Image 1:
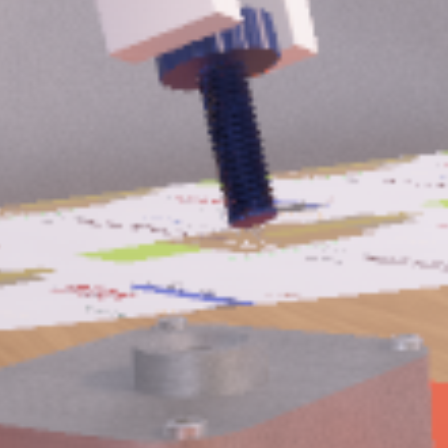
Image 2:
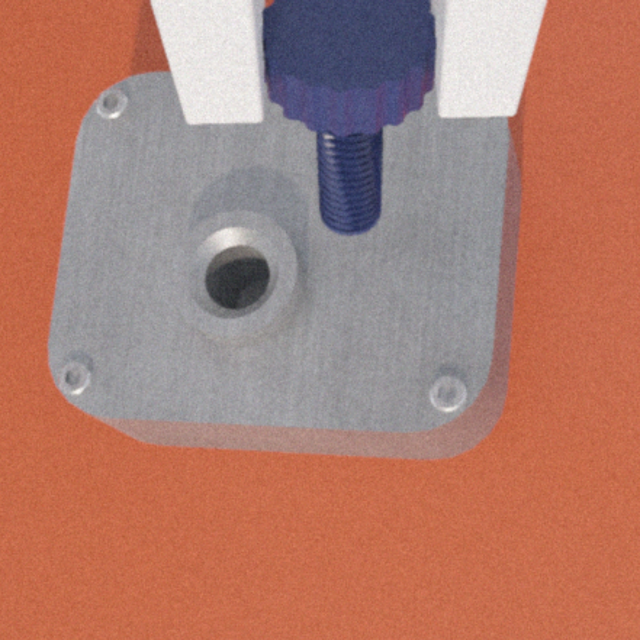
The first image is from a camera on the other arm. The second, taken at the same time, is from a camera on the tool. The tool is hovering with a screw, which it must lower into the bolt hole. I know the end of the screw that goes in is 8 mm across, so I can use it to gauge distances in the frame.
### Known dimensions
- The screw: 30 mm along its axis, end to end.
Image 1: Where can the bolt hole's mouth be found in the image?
(200, 340)

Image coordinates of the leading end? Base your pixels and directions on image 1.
(253, 221)

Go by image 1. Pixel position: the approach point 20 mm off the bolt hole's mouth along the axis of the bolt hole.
(196, 192)

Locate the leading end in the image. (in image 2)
(350, 213)

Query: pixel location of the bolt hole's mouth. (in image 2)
(233, 272)

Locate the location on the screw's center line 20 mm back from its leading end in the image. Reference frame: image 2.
(349, 98)

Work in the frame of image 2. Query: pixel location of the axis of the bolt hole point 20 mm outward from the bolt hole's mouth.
(184, 221)

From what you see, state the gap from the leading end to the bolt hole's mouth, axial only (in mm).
13.5 mm

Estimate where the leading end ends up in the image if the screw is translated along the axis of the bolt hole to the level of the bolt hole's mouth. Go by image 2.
(371, 249)

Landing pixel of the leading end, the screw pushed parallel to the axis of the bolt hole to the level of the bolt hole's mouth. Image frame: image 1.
(256, 314)

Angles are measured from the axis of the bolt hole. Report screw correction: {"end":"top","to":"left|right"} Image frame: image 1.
{"end":"top","to":"right"}

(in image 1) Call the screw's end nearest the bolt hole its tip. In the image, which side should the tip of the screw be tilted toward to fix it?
Left

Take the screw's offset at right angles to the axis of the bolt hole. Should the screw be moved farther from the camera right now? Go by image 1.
No

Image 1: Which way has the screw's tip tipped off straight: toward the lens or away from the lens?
Toward the lens, by 19°.

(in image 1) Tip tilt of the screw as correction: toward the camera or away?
As correction, the tip should be tilted 19° away from the camera.

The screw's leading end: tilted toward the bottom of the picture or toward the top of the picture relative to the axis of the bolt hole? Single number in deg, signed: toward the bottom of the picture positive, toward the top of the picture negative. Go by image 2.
18

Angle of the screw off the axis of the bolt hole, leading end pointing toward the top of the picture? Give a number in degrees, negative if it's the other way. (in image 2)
-18
